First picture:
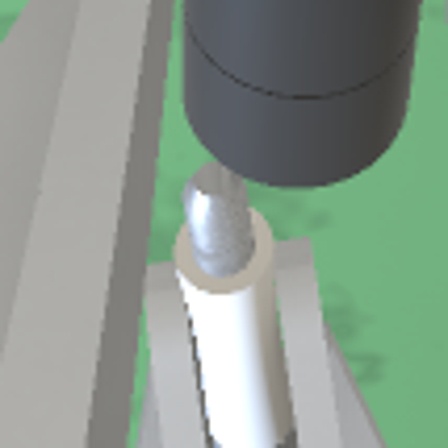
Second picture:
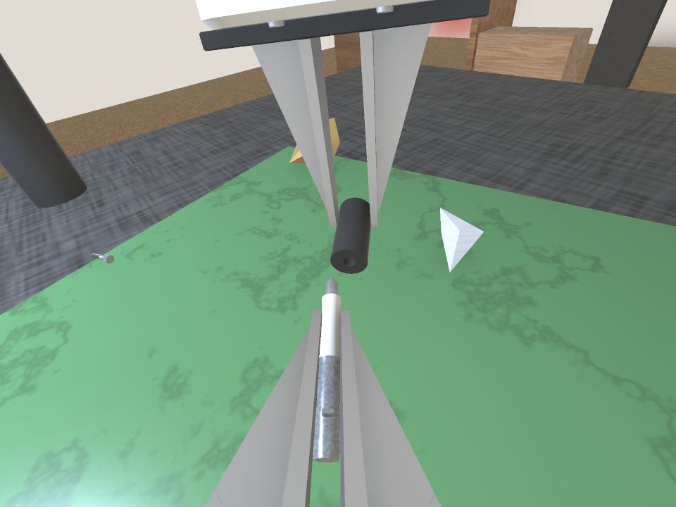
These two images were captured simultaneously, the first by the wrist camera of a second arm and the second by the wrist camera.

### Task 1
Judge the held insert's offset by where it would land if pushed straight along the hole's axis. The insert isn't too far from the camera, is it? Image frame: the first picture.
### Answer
No, it isn't.
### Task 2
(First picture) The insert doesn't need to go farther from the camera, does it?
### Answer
Yes, it does.
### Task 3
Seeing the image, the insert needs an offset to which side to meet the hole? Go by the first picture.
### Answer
The right
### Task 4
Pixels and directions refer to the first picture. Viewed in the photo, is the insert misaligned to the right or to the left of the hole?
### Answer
Left
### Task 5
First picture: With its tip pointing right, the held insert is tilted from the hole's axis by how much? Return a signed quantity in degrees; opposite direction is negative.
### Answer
-7
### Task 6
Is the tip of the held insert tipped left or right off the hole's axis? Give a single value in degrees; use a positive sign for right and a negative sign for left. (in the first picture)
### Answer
-7
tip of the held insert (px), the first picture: (212, 179)
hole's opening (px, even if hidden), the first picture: (295, 85)
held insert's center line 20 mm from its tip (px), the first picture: (235, 315)
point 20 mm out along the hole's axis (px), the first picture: (284, 235)
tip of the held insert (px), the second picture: (332, 280)
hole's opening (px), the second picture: (348, 262)
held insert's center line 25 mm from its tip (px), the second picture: (330, 333)
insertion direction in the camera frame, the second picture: [0.13, -0.74, 0.65]
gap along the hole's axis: 11 mm
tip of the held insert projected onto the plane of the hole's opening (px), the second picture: (335, 260)
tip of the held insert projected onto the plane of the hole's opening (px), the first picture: (214, 93)
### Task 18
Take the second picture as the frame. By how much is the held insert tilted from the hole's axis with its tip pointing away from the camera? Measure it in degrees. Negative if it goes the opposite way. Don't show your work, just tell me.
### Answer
1
